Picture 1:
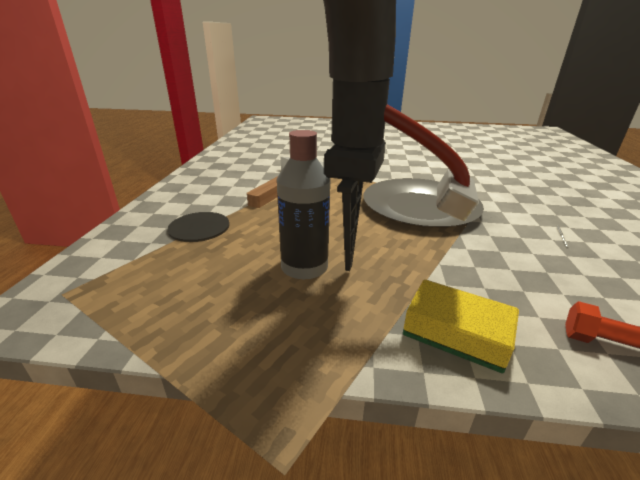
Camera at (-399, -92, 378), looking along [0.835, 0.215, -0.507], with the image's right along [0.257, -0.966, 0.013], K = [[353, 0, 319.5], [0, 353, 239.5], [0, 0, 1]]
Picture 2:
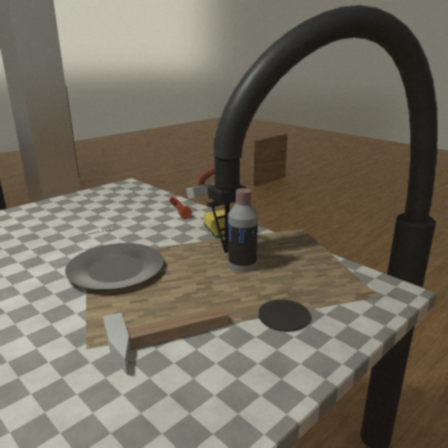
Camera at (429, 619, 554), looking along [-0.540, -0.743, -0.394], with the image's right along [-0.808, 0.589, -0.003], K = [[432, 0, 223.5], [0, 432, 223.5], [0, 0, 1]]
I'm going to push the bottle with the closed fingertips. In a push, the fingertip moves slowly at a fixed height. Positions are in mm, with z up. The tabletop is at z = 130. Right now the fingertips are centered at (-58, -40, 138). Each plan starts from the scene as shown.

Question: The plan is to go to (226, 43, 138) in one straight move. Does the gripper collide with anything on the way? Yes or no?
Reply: No

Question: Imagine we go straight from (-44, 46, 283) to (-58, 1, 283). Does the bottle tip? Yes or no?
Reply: Yes
